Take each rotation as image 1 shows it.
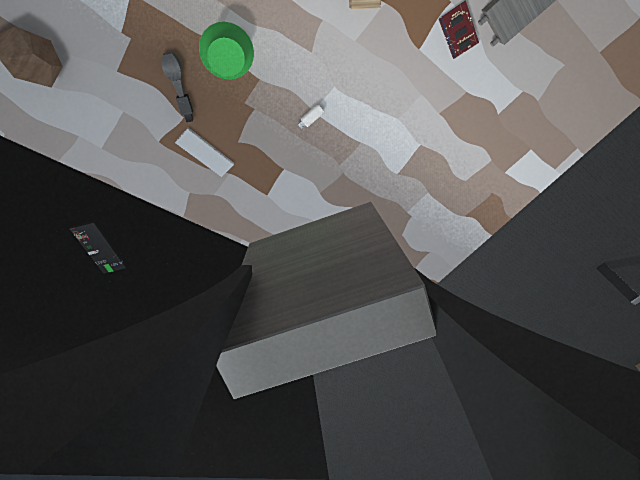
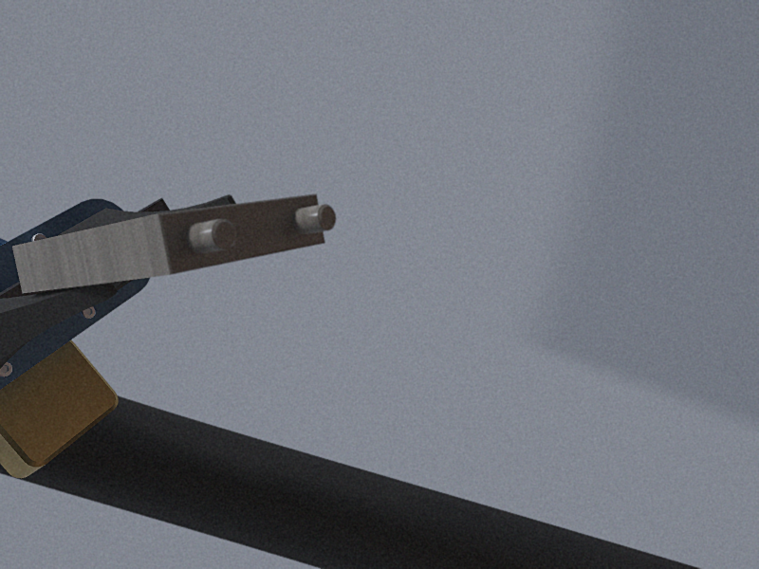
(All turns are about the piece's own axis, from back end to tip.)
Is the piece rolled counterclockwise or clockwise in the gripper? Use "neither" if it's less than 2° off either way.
Counterclockwise

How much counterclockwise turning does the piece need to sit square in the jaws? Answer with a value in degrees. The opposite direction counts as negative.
-20.0
